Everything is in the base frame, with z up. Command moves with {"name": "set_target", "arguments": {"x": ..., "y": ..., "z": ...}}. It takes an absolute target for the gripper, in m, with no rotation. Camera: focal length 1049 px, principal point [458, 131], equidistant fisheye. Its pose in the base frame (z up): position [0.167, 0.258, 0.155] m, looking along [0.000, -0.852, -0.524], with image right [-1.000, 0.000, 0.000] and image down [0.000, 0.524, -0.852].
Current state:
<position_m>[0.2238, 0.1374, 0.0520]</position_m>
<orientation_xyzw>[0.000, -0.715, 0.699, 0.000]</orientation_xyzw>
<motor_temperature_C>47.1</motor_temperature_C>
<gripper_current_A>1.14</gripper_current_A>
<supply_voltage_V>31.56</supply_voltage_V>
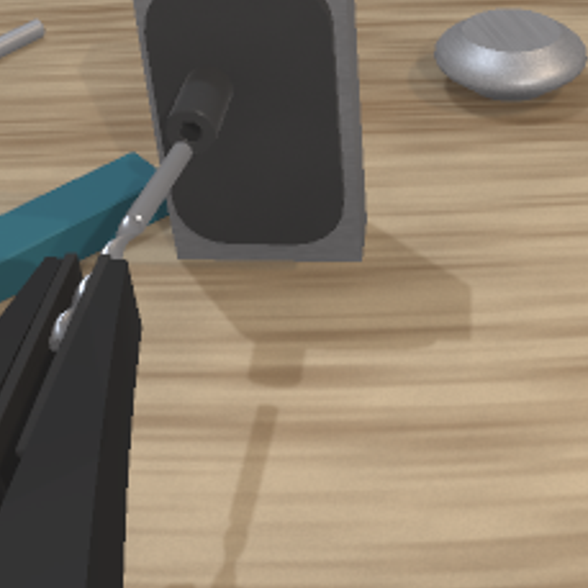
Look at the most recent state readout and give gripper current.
1.14 A
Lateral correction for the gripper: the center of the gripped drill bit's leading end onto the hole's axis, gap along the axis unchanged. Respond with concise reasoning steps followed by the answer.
Now at [0.2238, 0.1374, 0.0520]
Move by [0.0000, 0.0000, -0.0001]
x: 0.2238 + 0.0000 = 0.2238
y: 0.1374 + 0.0000 = 0.1374
z: 0.0520 - 0.0001 = 0.0519
Answer: {"name": "set_target", "arguments": {"x": 0.2238, "y": 0.1374, "z": 0.0519}}
